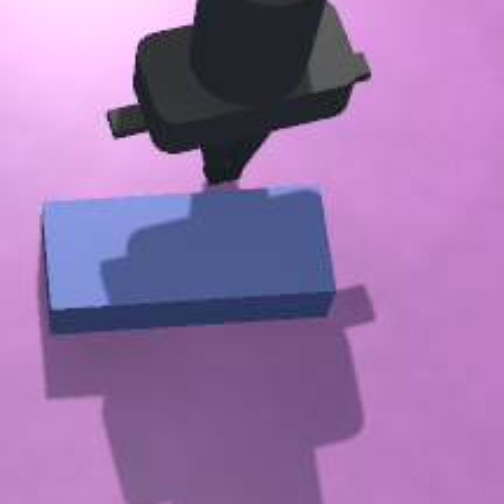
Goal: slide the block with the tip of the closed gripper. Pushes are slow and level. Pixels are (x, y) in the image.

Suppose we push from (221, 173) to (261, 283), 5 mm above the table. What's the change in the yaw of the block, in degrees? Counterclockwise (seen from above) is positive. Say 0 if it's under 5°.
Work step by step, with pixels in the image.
In the image, it goes mostly down.
The center of mass is at (184, 259). Projected to the push's height, it's at (183, 268).
The push's line passes right of the center of mass.
Pushing down, right of the center of mass, turns it clockwise.
Answer: -35
